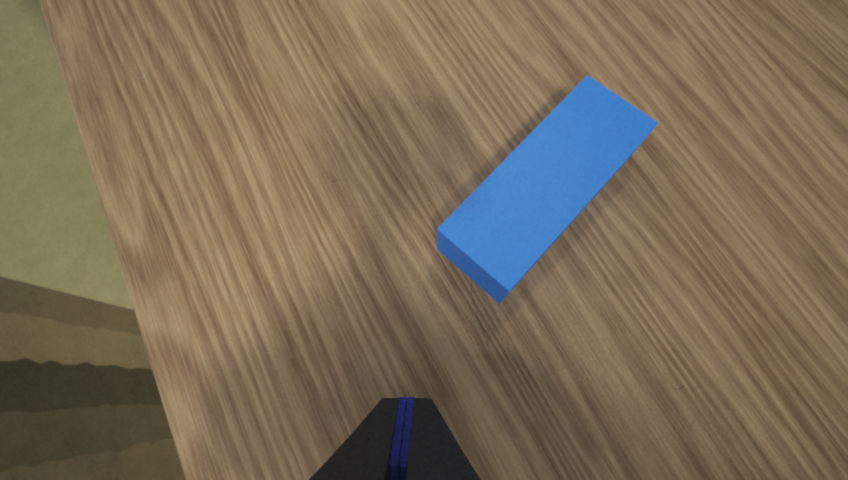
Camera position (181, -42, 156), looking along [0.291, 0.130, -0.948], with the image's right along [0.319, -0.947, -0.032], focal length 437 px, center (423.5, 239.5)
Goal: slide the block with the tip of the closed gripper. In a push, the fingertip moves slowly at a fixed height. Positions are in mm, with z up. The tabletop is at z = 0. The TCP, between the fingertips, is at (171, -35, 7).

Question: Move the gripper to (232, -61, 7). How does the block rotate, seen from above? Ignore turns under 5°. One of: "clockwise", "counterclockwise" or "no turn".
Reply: counterclockwise

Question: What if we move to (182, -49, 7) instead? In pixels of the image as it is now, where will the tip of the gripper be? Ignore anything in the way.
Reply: (460, 390)

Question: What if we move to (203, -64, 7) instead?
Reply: (522, 340)

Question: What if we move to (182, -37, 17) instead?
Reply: (423, 377)
